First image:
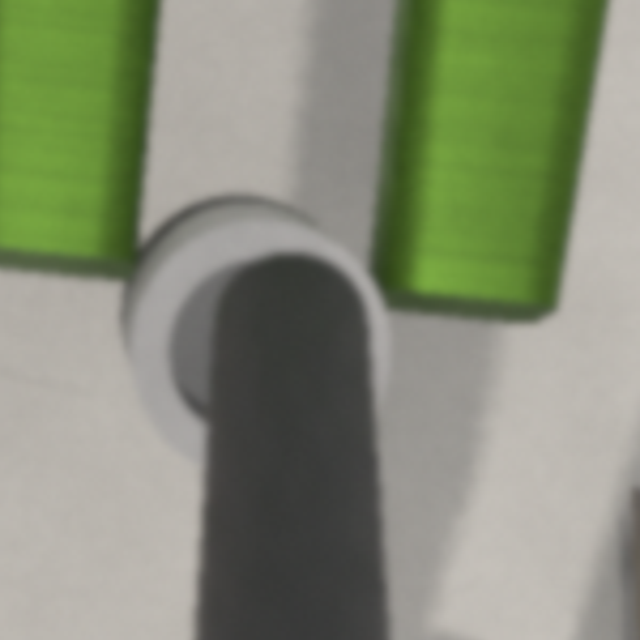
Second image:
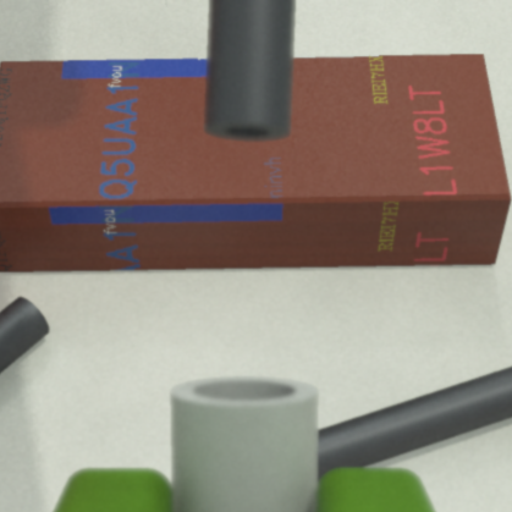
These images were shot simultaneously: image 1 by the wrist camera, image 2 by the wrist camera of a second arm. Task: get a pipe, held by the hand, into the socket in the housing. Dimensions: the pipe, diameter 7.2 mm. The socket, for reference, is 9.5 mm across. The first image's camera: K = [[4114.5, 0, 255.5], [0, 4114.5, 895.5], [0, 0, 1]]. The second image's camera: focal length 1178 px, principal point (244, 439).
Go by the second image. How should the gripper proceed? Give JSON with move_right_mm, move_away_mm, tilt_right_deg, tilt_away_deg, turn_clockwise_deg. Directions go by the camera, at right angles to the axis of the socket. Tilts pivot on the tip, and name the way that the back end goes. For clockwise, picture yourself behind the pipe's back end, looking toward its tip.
{"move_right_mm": -0.2, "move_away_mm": 3.2, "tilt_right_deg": -2, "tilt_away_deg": -11, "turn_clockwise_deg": 0}
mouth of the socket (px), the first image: (261, 351)
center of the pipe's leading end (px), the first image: (291, 327)
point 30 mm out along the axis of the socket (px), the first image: (299, 415)
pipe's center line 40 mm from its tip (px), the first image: (292, 626)
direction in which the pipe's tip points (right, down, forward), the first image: [0.01, -0.40, 0.92]
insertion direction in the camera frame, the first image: [-0.05, -0.22, 0.97]
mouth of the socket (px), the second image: (244, 390)
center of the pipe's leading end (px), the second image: (247, 132)
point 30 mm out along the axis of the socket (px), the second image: (244, 42)
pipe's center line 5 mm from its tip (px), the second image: (249, 71)
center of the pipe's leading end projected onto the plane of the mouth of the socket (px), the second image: (247, 397)
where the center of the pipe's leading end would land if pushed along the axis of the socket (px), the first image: (263, 288)
